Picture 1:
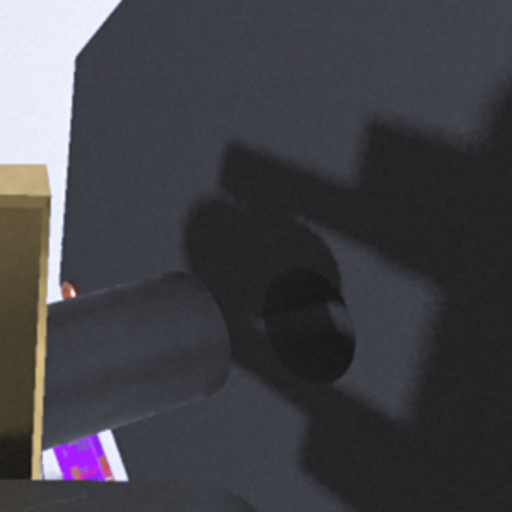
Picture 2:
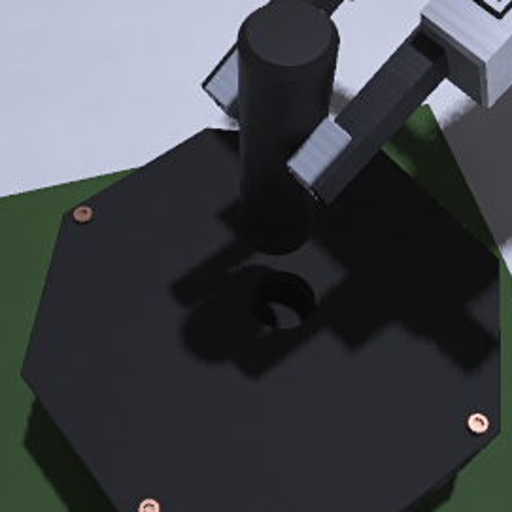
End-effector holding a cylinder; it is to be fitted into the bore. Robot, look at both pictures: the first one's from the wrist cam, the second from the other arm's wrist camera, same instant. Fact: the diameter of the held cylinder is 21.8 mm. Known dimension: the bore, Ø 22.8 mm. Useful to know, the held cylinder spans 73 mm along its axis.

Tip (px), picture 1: (198,330)
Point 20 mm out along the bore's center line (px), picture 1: (226,351)
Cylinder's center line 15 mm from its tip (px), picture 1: (123,352)
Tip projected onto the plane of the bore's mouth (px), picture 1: (324,294)
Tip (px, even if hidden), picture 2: (276,228)
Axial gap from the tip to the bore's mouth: 30 mm
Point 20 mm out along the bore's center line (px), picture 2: (285,267)

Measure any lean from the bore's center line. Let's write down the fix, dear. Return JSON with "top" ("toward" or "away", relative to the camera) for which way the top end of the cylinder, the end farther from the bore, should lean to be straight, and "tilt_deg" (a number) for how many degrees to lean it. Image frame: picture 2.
{"top": "away", "tilt_deg": 3}

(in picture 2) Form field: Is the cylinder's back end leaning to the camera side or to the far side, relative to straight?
The back end leans 3° to the camera side.
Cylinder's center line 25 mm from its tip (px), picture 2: (279,177)
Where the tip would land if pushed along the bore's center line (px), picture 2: (272,279)
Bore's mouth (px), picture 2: (282,299)
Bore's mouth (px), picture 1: (306,326)

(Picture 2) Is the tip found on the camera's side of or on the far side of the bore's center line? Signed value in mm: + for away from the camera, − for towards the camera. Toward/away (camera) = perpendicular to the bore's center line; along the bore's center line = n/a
+8

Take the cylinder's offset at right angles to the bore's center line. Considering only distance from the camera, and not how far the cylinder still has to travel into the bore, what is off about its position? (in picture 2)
It is too far from the camera
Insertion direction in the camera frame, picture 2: [0.01, 0.37, 0.93]
